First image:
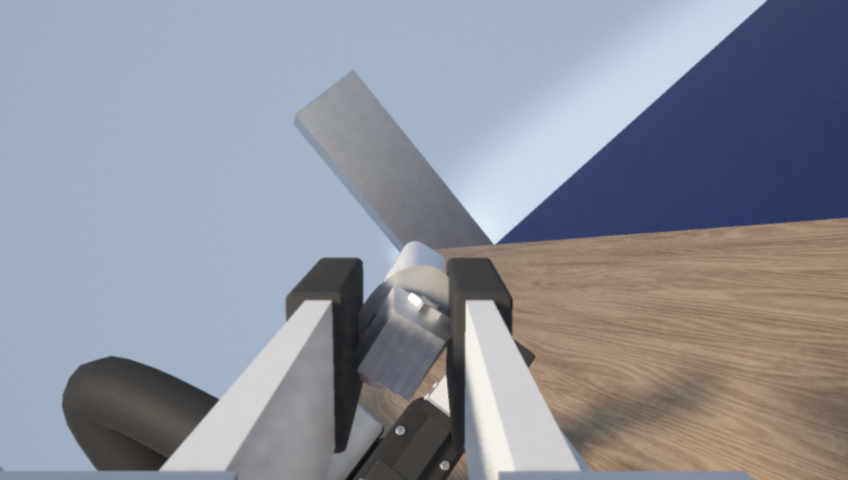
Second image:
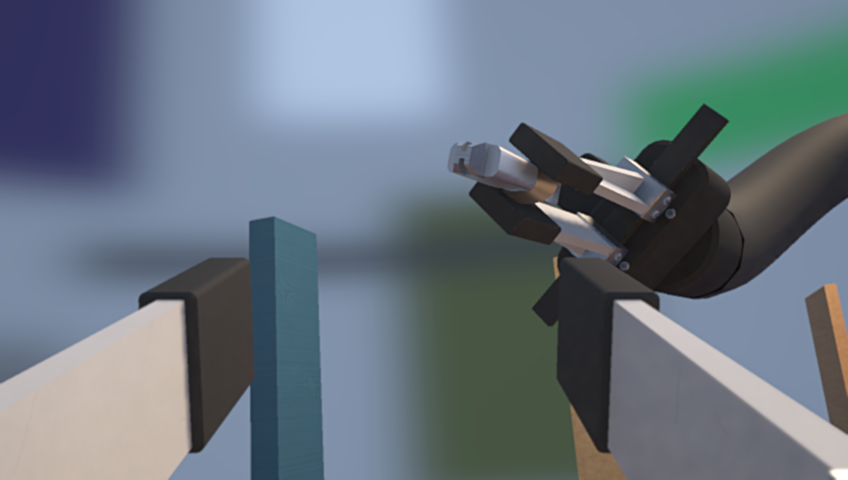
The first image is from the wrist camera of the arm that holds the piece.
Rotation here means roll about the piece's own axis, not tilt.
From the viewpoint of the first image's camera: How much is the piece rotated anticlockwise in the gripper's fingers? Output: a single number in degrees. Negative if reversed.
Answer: -32
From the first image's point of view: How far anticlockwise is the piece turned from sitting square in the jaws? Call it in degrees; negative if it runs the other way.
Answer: -32
